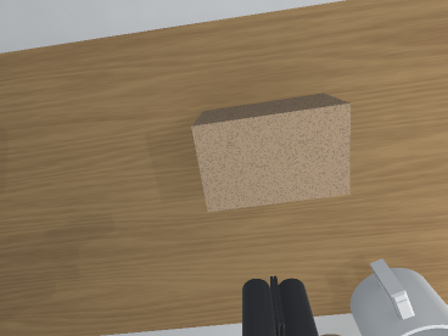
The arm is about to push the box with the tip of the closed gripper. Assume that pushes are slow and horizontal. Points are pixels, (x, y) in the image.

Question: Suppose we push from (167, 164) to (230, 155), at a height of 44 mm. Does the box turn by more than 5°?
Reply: No
